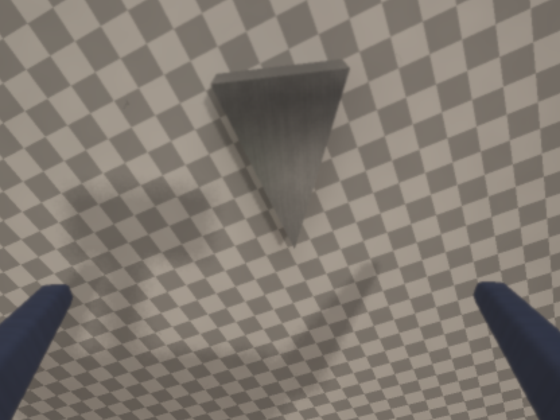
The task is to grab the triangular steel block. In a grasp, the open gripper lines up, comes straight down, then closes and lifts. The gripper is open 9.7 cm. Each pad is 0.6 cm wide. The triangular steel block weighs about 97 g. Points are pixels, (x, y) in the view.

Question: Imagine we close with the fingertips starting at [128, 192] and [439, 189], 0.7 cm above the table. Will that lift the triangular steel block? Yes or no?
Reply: Yes
